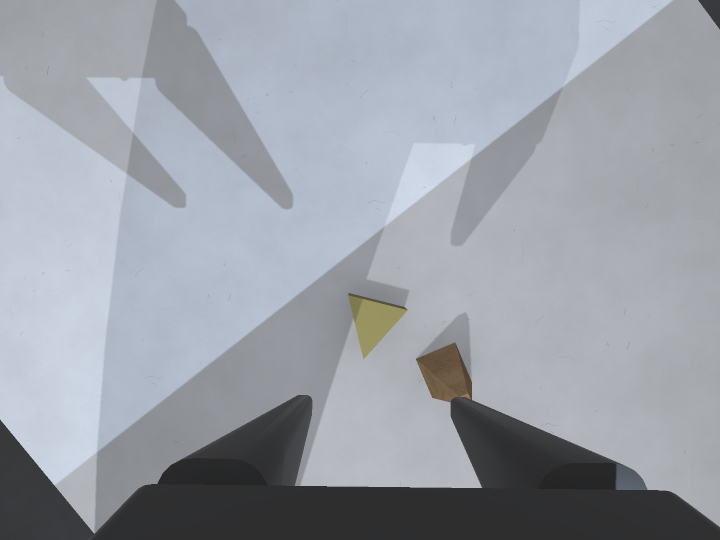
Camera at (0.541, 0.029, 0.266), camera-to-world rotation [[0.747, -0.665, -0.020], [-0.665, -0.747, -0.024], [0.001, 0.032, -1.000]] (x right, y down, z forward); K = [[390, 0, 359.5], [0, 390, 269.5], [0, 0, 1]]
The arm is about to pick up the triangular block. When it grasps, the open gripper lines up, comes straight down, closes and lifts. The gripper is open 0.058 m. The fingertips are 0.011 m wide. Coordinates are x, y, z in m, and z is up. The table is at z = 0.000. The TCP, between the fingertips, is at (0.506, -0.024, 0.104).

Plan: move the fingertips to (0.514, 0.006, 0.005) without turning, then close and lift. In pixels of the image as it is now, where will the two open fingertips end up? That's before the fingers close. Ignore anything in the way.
(308, 309) and (395, 310)

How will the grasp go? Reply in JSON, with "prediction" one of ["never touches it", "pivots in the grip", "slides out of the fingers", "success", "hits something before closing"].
{"prediction": "hits something before closing"}

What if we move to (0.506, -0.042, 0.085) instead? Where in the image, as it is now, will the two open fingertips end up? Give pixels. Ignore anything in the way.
(343, 421) and (467, 422)

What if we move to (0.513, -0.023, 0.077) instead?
(328, 375) and (447, 377)

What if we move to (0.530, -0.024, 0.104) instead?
(353, 370) and (492, 371)

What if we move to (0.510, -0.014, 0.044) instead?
(318, 350) and (420, 351)
